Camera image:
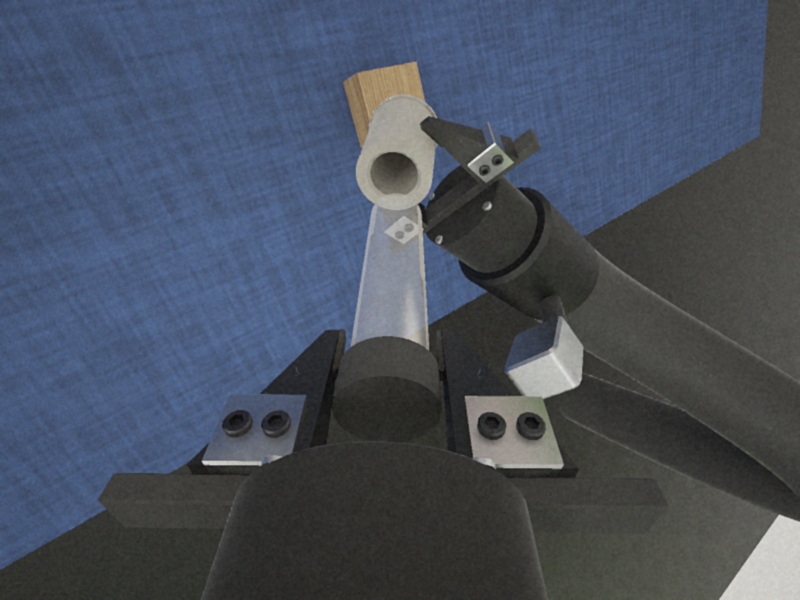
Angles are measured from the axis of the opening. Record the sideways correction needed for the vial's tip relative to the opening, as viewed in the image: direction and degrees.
Right, 3.7°

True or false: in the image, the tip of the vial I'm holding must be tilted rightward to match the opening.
True

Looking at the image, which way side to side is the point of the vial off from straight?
Left

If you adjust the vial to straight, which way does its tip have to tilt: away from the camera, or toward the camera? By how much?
Toward the camera, 8.4 degrees

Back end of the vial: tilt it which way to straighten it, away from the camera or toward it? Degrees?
Away from the camera, 8.4°

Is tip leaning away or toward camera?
away

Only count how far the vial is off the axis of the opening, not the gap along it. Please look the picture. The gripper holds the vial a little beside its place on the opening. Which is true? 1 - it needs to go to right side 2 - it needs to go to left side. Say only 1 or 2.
2

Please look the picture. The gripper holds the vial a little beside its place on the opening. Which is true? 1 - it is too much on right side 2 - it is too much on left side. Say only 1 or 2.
1

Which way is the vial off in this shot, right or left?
It's off to the right.

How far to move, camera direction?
5 mm toward the camera.

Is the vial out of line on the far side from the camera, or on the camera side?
On the far side from the camera, 5 mm.

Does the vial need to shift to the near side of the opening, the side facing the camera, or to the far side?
near
